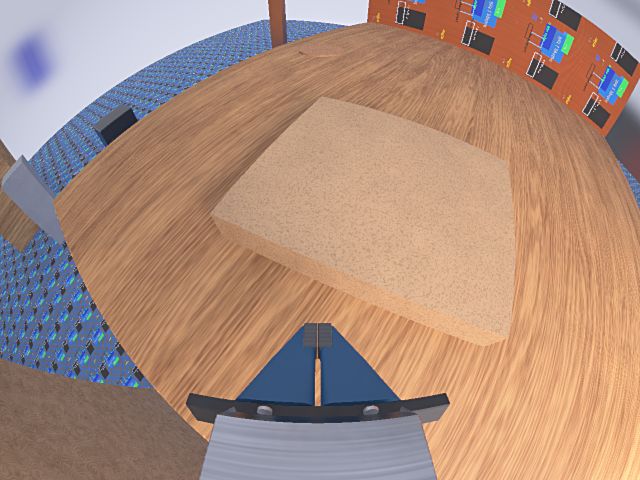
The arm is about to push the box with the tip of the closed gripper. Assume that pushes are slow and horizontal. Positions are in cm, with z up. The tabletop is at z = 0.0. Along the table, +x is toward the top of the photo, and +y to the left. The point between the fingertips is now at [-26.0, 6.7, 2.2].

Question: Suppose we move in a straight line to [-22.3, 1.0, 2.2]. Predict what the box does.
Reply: It slides, and turns counterclockwise by about 10° (seen from above).

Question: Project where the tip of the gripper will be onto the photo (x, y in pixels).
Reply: [416, 261]

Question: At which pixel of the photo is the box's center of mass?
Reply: [392, 188]
